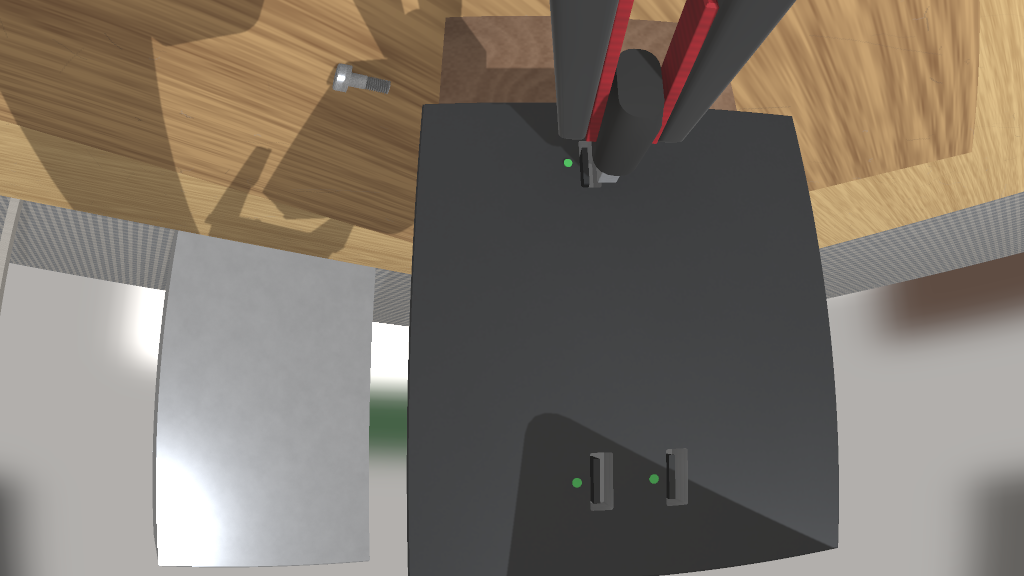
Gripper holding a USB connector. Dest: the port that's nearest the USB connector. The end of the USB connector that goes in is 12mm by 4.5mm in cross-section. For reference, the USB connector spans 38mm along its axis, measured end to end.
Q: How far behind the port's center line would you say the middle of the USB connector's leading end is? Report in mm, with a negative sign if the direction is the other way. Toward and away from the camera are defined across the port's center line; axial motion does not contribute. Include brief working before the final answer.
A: Tip at [605, 158], port at [589, 163]
Gap along the axis ≈ 2.4 mm
Pushed straight in, it lands at [604, 162]
Its miss has a component of 4.8 px away from the viewer
Scale that way ≈ 3.7 px/mm
Offset = 4.8 / 3.7 = 1.3 mm
Answer: 1.3
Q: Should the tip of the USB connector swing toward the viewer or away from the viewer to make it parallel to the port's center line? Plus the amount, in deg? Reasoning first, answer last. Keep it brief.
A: If it were straight, the USB connector would be seen about 29° from end-on
It's seen about 22° from end-on
Its rear end leans 29 - 22 = 7° toward the viewer, so its tip points away from the viewer
Answer: Toward, 7°
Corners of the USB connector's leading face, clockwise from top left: [594, 134], [613, 134], [616, 183], [597, 182]
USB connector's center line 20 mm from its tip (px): [620, 124]
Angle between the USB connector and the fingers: 8°
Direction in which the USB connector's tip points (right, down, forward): [0.00, 0.12, 0.99]
